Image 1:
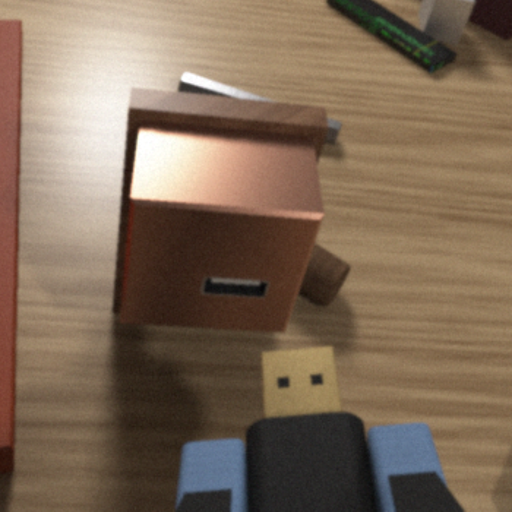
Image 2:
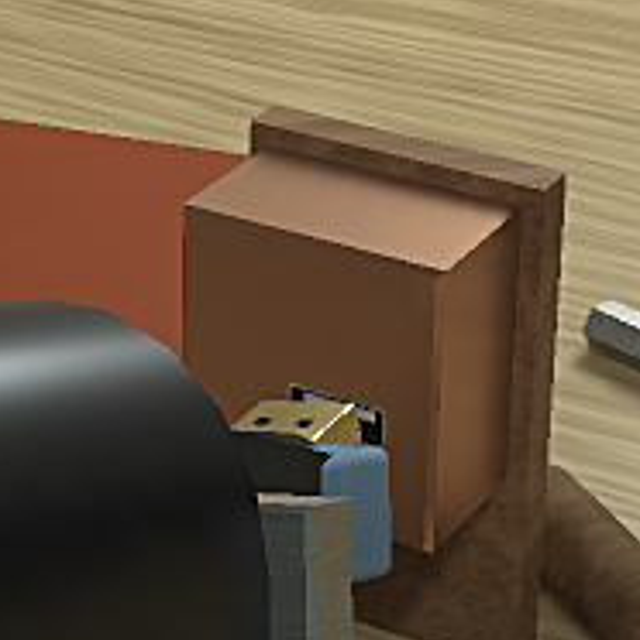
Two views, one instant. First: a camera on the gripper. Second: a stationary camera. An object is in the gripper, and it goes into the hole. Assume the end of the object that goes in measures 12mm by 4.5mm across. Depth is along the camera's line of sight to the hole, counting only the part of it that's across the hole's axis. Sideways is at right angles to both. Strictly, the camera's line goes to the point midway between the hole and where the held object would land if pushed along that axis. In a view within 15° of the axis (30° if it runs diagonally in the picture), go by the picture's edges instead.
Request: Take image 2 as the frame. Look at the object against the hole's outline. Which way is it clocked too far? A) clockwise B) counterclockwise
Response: B

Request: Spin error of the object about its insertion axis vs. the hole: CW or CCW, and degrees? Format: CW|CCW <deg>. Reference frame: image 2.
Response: CCW 15

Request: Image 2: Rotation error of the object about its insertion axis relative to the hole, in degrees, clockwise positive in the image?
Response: -15

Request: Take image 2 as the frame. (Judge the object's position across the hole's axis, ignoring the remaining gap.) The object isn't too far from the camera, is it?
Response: No, it isn't.

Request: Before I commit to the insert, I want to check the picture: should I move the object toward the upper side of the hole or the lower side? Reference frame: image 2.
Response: Move it toward the lower side in the picture.

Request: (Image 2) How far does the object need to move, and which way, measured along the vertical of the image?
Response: 1.5 mm toward the bottom

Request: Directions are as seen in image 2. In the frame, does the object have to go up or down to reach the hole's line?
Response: It has to go down in the frame.
